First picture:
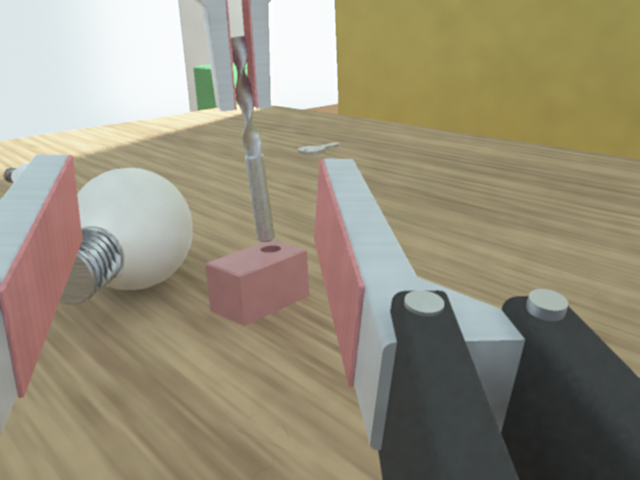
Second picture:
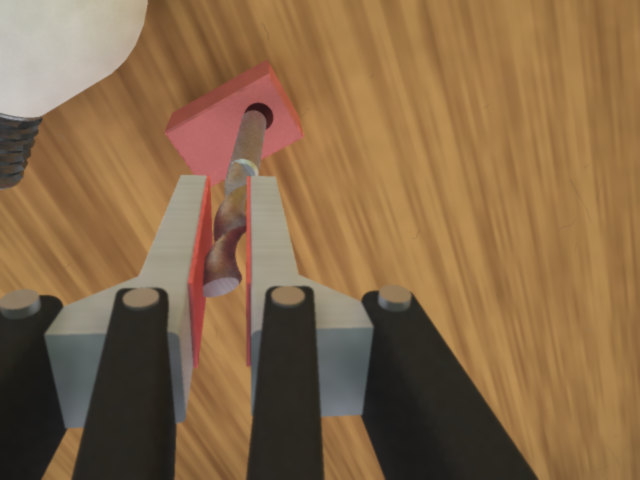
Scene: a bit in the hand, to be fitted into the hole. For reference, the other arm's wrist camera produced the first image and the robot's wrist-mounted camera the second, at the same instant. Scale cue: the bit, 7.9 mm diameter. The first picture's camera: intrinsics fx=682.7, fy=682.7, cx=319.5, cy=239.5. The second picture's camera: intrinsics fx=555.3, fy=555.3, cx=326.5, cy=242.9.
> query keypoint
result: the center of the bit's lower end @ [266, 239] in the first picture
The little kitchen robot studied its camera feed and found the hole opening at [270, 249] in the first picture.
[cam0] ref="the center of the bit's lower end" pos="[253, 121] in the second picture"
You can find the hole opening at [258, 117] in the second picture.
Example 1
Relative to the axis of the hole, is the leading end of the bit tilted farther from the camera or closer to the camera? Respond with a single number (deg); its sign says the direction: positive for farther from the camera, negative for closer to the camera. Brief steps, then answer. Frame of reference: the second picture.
Leading end at [253, 121]
50 mm back along its center line: [239, 192]
If it were straight, that would be at [255, 183]
The difference has a component of 8.9 px farther from the camera
At about 3.86 px/mm, that's 8.9 / 3.86 = 2.3 mm
Its back end leans asin(2.3 / 50) = 3° that way, so its leading end points closer to the camera
Answer: -3
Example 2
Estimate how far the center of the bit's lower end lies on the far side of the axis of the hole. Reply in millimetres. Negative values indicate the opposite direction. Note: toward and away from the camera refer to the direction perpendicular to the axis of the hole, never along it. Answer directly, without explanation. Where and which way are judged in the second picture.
0.0
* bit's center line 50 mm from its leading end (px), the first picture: [250, 130]
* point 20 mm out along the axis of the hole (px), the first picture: [267, 206]
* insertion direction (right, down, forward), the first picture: [0.05, 0.94, 0.33]
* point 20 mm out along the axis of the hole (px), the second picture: [259, 136]
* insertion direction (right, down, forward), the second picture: [-0.12, -0.49, 0.87]
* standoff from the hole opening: 4.9 mm
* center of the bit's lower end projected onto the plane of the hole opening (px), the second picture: [253, 117]
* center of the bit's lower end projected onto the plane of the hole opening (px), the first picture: [267, 249]
